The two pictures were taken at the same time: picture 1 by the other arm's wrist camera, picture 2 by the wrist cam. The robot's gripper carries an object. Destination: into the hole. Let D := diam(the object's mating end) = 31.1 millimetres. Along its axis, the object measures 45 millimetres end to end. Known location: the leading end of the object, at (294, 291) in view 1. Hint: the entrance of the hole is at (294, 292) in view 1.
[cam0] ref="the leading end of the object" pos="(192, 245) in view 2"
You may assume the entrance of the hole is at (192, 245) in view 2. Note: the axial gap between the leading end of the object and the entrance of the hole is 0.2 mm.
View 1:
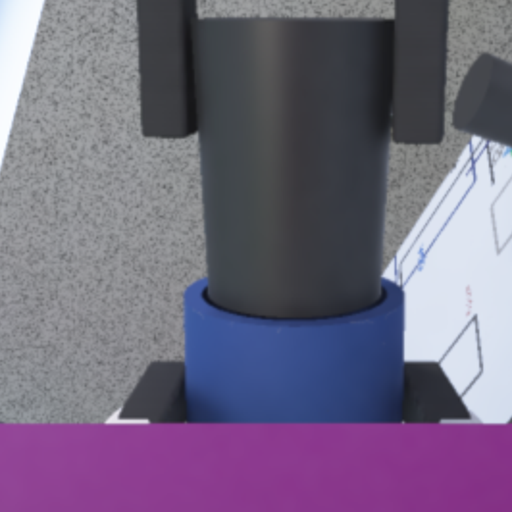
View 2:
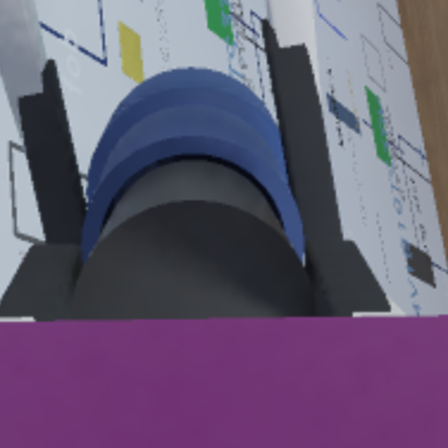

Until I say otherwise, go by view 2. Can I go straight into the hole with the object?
Yes. It's lined up and straight, so guide it straight in.
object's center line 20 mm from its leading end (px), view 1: (294, 175)
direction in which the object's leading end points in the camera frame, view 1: [0.00, 0.97, 0.25]
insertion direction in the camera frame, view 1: [0.00, 0.97, 0.25]
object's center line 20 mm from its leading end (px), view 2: (193, 275)
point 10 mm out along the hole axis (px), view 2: (193, 259)
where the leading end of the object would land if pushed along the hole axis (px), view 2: (192, 245)
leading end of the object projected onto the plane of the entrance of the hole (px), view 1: (294, 292)
